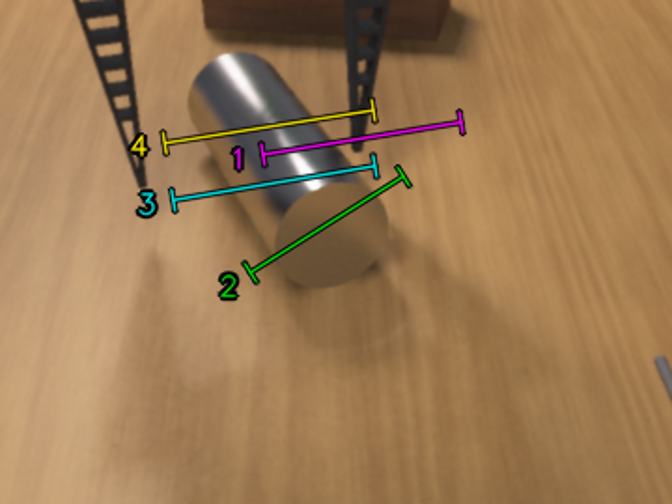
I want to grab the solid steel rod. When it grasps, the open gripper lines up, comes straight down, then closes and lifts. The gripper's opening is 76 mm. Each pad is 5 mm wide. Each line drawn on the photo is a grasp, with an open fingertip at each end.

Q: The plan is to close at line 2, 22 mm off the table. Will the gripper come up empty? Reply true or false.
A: true
